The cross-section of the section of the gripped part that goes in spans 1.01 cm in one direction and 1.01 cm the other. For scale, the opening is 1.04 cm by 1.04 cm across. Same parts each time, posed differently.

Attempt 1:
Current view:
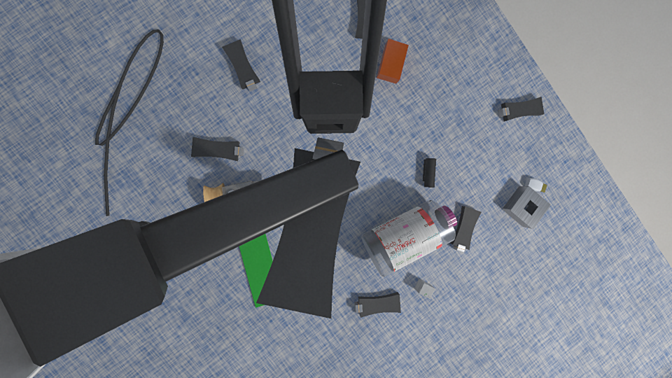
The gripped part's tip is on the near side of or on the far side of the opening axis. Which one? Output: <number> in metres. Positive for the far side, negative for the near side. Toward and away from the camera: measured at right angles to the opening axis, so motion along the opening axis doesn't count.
0.0021
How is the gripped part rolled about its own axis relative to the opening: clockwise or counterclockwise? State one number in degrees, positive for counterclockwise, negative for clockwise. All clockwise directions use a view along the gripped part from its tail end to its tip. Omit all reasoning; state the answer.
-1
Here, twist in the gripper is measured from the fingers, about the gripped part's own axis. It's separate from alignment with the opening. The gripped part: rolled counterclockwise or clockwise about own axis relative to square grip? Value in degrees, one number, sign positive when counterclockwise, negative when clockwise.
25

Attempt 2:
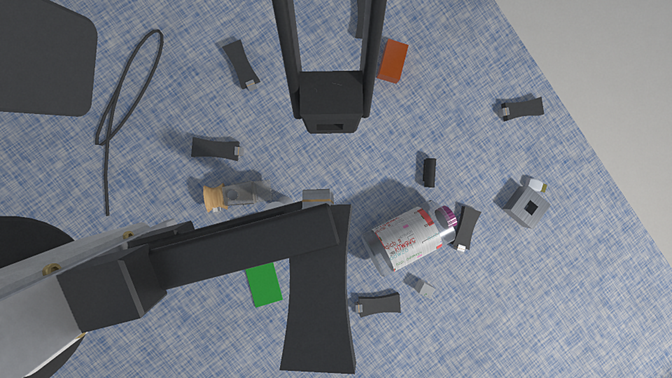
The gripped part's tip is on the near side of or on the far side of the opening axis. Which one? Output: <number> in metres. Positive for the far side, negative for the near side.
0.0003
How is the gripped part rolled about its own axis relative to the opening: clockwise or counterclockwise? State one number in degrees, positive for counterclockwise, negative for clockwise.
8
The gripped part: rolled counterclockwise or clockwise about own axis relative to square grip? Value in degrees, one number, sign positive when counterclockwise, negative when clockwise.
7

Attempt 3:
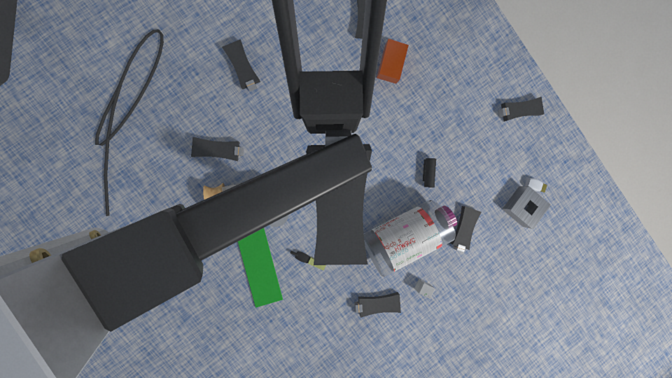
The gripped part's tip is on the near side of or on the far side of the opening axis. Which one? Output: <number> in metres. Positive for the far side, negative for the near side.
0.0004
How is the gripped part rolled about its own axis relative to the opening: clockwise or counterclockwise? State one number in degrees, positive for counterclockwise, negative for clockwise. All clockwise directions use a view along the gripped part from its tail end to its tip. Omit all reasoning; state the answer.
1
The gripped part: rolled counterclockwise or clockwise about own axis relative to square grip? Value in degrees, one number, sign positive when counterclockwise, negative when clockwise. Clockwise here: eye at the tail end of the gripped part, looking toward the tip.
27

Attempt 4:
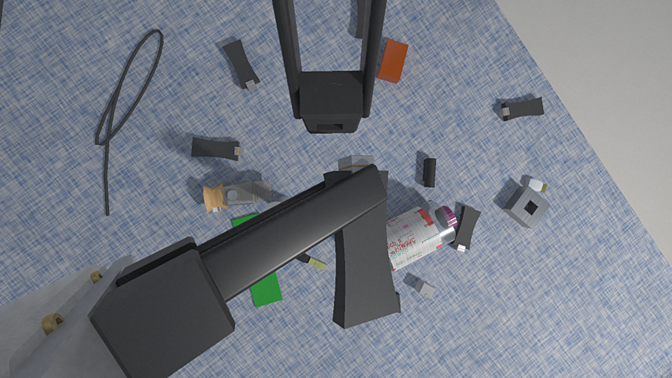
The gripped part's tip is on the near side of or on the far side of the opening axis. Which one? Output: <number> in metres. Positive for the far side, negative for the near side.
0.0032
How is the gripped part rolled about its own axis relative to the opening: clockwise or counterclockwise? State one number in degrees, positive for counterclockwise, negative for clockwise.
-29
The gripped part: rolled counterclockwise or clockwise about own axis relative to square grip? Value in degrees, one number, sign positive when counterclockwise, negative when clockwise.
0

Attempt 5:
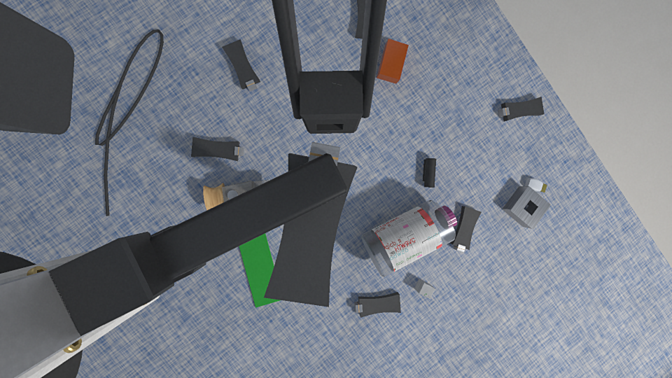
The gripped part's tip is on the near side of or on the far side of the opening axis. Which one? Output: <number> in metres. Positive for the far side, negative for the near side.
-0.0043
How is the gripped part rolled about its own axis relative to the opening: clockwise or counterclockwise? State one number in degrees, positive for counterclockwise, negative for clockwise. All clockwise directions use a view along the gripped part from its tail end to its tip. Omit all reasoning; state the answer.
-4
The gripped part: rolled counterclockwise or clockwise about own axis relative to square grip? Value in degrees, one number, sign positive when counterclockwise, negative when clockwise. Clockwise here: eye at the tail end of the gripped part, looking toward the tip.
-1

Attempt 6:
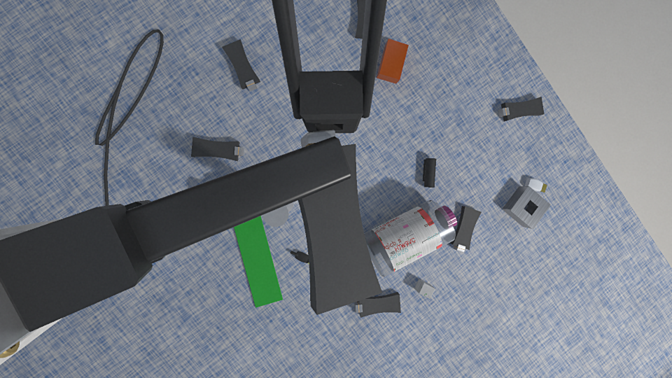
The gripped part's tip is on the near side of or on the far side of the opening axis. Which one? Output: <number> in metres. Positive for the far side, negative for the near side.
-0.0059
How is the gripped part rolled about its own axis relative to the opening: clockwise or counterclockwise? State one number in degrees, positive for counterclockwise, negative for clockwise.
-19
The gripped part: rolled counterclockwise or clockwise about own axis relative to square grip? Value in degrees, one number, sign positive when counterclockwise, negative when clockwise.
0

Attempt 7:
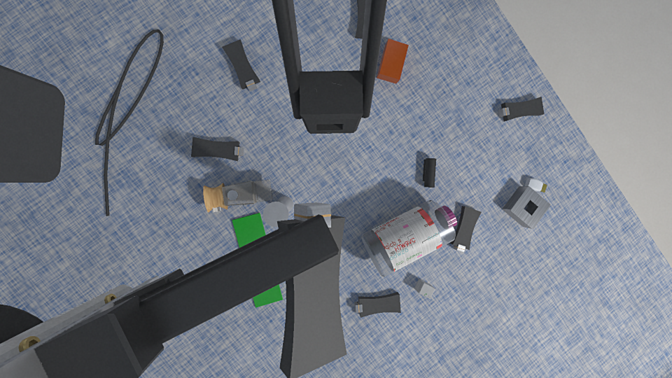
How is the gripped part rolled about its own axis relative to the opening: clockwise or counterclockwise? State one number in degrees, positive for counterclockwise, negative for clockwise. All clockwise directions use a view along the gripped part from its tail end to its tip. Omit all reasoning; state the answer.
-35
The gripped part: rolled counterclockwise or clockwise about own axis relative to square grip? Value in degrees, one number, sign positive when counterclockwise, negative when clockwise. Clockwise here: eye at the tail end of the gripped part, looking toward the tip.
-29

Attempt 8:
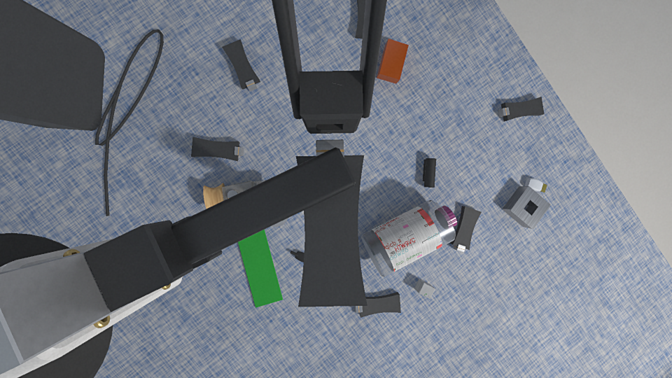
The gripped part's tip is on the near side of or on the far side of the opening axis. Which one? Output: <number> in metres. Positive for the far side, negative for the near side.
0.0000
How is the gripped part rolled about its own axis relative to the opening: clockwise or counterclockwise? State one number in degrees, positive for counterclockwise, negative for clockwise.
0
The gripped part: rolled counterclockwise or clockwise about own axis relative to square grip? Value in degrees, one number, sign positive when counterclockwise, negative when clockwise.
0
